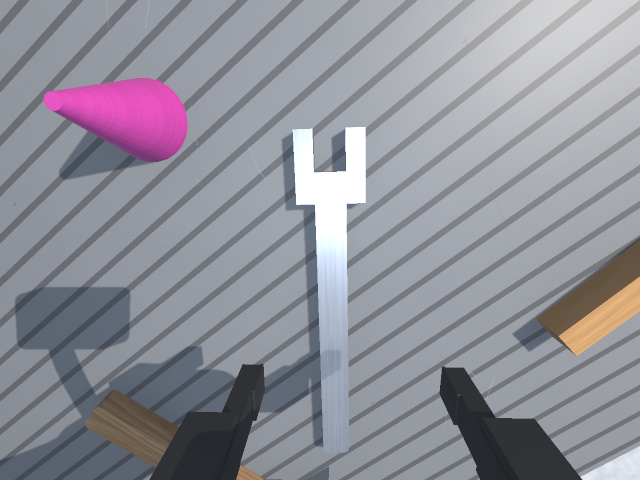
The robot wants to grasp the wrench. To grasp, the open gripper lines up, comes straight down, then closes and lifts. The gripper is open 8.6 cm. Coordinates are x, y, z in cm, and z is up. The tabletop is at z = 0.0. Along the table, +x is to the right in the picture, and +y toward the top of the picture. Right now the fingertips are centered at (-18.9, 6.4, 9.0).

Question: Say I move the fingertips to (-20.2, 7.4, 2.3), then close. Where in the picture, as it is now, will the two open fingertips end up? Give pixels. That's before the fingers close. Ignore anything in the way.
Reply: (264, 301) and (390, 302)

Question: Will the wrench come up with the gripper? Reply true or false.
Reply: false

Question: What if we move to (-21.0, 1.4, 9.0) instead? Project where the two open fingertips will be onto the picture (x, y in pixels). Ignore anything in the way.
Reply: (228, 458) and (390, 462)

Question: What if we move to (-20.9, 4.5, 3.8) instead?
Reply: (251, 350) and (381, 351)

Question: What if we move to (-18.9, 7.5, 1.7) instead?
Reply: (284, 296) and (407, 297)

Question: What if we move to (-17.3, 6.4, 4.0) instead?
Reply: (303, 327) and (439, 329)

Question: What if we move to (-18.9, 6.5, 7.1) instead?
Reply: (271, 352) and (429, 354)

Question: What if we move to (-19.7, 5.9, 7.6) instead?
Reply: (255, 367) and (416, 370)

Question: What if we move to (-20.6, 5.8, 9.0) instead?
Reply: (230, 386) and (403, 389)

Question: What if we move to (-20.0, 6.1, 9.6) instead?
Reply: (240, 389) and (421, 392)
